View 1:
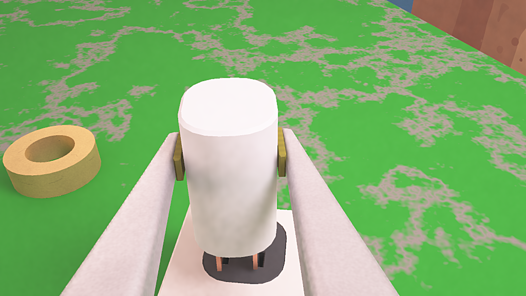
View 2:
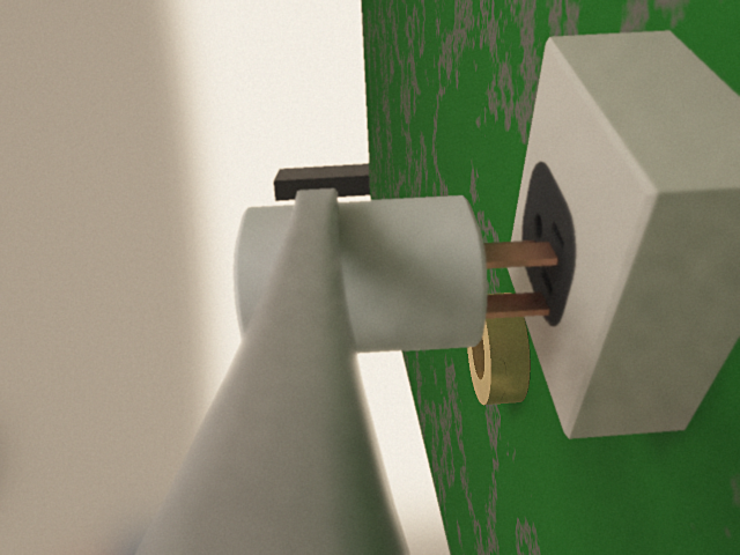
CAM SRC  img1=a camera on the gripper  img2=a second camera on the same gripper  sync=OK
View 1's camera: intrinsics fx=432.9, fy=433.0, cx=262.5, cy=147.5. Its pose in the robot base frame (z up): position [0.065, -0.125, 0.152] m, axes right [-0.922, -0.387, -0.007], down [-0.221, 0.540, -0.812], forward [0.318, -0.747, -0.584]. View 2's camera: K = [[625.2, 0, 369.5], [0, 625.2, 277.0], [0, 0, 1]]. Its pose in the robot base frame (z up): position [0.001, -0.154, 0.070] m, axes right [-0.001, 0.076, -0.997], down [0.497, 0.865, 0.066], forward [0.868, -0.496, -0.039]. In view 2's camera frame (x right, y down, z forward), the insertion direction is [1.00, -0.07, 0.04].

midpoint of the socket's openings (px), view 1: [245, 247]
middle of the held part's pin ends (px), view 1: [237, 253]
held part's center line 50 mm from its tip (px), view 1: [230, 140]
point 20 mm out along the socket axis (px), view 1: [243, 208]
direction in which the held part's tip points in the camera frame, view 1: [0.01, 0.82, 0.57]
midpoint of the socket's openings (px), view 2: [545, 243]
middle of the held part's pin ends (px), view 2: [543, 265]
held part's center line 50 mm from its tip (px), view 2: [310, 278]
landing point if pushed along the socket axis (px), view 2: [548, 264]
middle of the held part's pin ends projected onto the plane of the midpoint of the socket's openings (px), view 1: [237, 255]
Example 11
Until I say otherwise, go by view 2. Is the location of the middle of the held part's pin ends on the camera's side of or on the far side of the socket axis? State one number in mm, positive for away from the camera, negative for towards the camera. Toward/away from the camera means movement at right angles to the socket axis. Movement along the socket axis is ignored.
-1.5
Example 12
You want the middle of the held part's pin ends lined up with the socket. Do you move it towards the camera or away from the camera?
away
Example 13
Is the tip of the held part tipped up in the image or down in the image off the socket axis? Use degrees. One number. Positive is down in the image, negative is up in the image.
0.6
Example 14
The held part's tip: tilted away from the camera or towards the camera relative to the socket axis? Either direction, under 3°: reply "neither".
neither
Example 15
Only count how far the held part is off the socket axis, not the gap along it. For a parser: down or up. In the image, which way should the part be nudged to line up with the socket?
up
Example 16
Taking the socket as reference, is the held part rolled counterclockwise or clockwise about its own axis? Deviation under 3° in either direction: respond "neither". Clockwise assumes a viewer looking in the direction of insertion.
counterclockwise
